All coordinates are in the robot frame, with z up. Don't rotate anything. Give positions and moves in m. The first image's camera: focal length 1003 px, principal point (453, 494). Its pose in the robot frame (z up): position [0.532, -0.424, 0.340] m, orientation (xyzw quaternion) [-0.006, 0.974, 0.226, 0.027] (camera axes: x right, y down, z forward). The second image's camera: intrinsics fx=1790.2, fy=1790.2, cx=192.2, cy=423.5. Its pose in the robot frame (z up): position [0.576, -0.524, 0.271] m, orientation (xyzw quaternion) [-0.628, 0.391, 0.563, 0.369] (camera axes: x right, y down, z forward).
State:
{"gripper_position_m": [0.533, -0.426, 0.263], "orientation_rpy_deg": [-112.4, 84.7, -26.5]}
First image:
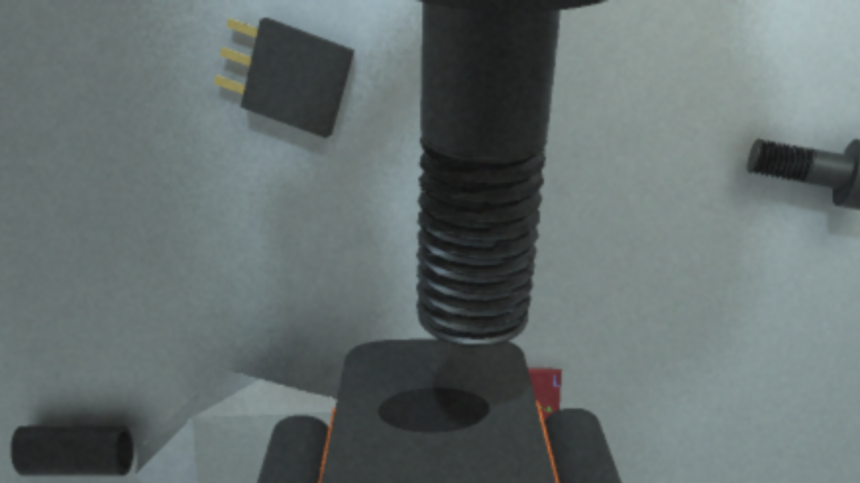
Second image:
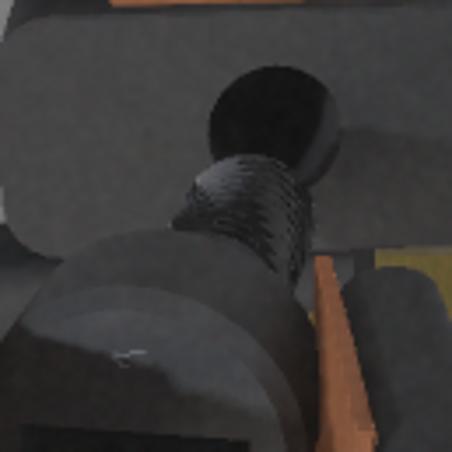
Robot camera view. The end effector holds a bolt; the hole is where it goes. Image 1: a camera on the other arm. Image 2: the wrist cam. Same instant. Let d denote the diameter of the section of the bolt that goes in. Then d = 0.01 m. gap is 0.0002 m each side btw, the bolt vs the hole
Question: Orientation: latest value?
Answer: [-112.4, 84.7, -26.5]
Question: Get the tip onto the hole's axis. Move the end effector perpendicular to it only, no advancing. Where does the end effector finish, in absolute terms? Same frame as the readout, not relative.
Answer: [0.537, -0.426, 0.261]
